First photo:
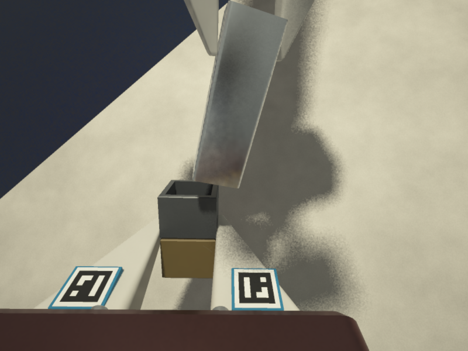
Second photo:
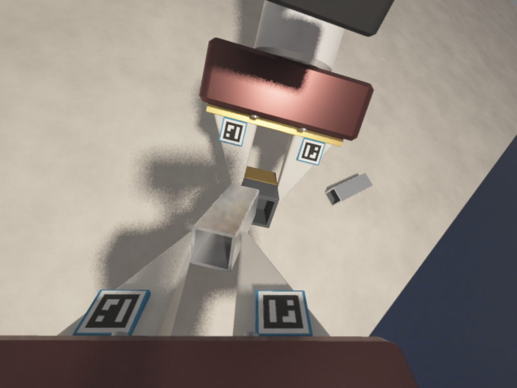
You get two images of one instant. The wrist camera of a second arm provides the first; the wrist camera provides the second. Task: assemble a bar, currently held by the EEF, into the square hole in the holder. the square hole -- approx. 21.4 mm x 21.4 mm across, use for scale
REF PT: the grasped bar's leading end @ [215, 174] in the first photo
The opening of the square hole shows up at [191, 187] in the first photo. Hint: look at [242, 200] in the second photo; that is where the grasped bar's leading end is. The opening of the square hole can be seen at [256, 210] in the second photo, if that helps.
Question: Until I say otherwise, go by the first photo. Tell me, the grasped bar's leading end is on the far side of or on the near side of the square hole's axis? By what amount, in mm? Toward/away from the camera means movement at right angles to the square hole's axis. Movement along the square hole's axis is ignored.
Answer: Near side, 14.2 mm

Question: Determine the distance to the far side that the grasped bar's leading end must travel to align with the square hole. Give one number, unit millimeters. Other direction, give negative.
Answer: 14.2

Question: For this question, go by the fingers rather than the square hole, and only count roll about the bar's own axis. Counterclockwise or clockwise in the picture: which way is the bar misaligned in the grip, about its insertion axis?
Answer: clockwise

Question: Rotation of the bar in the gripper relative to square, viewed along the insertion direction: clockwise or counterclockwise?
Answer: Clockwise

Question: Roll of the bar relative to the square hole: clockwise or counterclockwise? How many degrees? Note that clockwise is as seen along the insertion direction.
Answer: Counterclockwise, 6.4°

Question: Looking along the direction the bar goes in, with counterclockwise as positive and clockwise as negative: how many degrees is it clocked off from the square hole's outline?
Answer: 6.4°

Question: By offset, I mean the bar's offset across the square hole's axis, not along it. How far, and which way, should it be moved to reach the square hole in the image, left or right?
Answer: 11.4 mm left

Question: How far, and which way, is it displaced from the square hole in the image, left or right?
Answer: 11.4 mm right

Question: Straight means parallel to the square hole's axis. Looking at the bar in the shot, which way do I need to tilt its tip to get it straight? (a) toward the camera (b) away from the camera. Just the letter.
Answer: a

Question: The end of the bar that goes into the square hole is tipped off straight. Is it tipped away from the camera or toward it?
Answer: away
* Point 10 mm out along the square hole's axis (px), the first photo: [191, 168]
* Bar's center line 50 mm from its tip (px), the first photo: [244, 53]
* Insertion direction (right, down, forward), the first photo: [-0.03, 0.96, 0.27]
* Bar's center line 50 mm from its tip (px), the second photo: [220, 236]
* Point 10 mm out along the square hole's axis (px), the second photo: [256, 218]
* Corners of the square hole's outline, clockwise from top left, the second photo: [245, 195], [274, 202], [266, 225], [238, 219]
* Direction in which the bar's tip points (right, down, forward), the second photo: [0.17, -0.33, 0.93]
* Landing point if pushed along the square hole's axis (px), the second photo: [243, 192]
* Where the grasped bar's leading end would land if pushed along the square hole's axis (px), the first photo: [215, 197]
